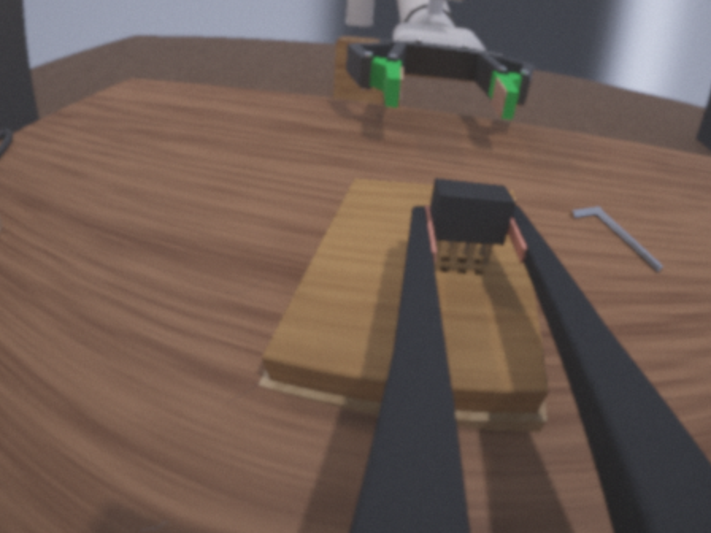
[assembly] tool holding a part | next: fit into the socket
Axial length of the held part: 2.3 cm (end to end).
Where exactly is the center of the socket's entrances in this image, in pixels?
(453, 264)

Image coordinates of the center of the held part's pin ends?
(458, 257)

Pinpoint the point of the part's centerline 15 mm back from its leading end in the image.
(469, 213)

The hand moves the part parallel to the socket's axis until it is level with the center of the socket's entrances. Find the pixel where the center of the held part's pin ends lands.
(457, 265)

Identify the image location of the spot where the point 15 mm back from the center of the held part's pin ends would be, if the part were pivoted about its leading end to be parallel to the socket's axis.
(463, 216)

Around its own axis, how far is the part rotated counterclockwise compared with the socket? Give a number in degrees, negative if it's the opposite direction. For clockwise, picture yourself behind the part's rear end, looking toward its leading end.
10

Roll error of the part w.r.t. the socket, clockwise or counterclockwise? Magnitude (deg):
10° counterclockwise

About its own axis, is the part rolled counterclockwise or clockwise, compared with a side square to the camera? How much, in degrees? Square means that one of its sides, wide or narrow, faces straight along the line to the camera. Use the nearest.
17° counterclockwise

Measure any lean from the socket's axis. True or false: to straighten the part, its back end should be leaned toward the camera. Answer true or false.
true

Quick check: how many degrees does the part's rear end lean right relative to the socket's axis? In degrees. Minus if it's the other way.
6
